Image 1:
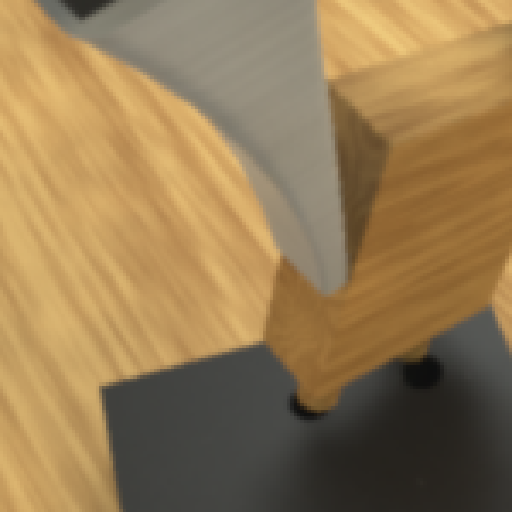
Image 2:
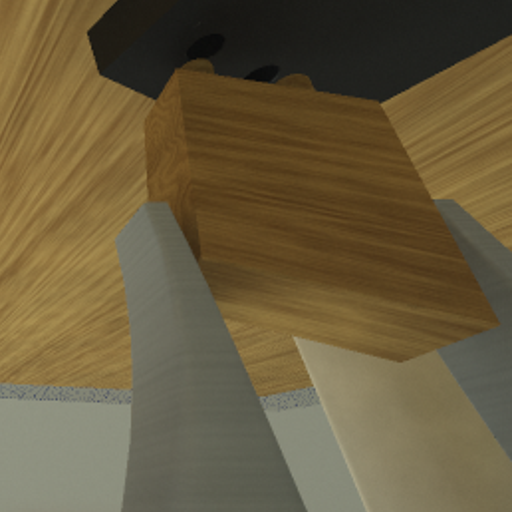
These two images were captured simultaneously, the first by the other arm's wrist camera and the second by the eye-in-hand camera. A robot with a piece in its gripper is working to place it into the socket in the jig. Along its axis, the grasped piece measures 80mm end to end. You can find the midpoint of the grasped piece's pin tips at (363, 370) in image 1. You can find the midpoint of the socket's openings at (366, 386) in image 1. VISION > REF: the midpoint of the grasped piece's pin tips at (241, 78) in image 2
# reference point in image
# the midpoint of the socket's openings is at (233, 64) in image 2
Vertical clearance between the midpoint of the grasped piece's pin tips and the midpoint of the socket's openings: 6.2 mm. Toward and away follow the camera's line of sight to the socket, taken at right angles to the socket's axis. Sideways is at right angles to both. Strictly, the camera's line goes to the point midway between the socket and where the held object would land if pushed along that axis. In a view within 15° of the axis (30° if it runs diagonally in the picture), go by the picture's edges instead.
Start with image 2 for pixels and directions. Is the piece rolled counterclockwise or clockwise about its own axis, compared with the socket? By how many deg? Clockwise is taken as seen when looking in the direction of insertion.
counterclockwise, 24.1°
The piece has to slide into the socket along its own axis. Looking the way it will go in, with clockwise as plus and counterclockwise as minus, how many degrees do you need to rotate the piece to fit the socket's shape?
+24.1°
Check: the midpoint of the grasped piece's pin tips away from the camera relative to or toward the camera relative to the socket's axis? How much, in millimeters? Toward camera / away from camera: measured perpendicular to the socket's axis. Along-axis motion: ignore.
away, 0.2 mm
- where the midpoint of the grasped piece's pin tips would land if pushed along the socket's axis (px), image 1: (365, 386)
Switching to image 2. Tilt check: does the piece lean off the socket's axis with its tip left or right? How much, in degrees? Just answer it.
right, 5.0°
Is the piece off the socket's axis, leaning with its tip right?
yes
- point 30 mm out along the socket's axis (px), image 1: (353, 303)
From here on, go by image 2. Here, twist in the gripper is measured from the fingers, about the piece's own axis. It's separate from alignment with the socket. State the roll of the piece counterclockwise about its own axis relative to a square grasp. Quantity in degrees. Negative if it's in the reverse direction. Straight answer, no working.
-1.2
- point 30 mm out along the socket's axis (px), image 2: (272, 140)
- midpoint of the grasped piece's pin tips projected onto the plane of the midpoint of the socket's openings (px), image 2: (233, 64)
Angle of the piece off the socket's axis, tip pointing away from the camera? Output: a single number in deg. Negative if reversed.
+16.5
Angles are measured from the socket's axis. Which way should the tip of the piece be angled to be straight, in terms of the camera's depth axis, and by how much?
Toward the camera, 16.5°
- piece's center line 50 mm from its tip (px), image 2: (274, 201)
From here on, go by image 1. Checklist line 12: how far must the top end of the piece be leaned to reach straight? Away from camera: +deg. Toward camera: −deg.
-2.2°
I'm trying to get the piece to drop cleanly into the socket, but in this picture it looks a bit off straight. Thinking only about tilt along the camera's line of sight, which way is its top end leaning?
Away from the camera
